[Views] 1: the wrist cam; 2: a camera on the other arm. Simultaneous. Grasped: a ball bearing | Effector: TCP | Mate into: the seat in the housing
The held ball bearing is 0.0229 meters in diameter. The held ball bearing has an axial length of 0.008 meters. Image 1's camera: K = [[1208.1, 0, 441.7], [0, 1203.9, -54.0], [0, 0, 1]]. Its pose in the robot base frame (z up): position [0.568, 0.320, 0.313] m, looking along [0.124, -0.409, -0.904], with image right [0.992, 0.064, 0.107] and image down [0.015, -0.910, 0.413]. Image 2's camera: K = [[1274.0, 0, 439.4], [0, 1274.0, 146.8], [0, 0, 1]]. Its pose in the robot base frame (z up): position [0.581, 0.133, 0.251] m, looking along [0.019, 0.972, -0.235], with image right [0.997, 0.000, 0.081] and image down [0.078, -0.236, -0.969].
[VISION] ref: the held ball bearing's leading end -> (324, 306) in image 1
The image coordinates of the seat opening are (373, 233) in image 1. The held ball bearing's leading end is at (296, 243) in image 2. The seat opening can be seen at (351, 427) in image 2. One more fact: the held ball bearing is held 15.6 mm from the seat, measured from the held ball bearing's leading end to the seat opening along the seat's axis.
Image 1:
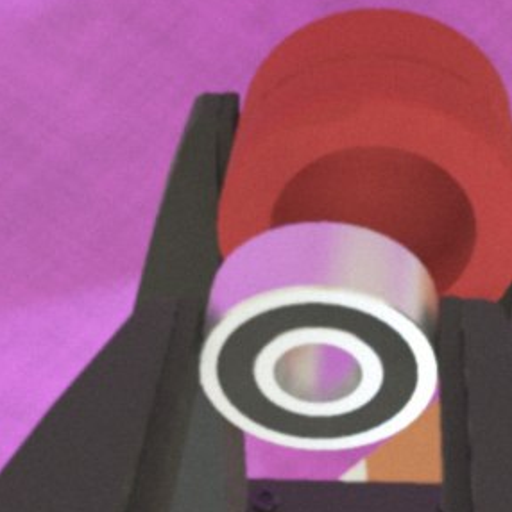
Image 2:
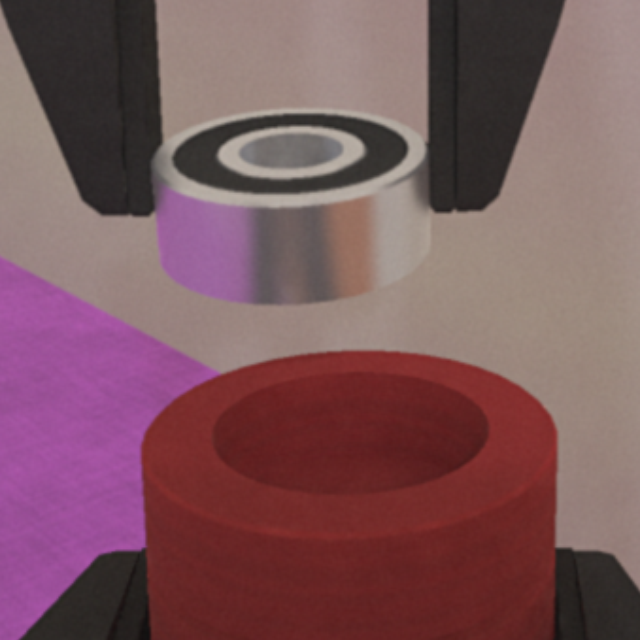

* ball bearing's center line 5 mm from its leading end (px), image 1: (320, 345)
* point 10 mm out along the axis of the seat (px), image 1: (370, 291)
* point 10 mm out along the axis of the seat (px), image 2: (349, 316)
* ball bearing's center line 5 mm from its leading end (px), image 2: (293, 188)
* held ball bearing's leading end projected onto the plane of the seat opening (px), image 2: (300, 413)
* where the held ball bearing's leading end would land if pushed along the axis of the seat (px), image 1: (333, 212)
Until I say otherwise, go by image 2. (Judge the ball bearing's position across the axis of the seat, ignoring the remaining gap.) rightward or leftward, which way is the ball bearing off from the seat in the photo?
leftward
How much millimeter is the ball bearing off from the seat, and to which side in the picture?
4.4 mm to the left
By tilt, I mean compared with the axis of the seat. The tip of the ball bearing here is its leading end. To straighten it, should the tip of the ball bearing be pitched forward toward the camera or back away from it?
The tip should be pitched forward toward the camera.
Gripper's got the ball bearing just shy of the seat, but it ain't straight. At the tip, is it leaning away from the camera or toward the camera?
Away
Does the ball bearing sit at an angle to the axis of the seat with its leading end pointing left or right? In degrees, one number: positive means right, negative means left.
1
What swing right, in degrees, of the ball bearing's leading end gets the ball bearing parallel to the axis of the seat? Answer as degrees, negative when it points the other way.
-1
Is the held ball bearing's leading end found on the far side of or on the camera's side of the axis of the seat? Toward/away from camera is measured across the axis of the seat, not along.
far side
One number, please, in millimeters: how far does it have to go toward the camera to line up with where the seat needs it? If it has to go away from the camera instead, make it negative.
+3.1 mm
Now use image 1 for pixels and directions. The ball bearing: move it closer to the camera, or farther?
Farther
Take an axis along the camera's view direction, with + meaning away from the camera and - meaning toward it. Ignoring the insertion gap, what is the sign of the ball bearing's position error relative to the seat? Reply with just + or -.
-
